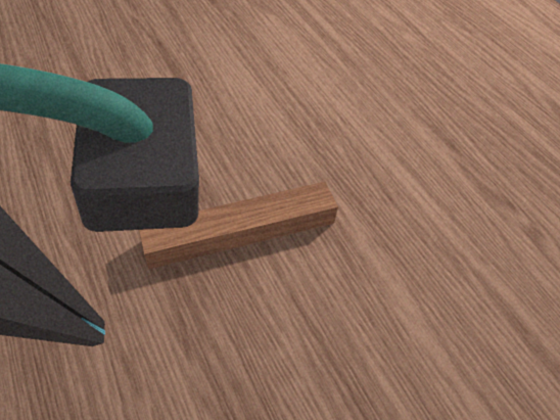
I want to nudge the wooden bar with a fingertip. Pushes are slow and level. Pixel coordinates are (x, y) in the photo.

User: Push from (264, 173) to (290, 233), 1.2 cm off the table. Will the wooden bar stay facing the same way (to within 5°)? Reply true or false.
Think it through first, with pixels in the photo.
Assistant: In the photo, it goes mostly down.
The center of mass is at (239, 223).
The push's line passes right of the center of mass.
Pushing down, right of the center of mass, turns it clockwise.
Answer: false
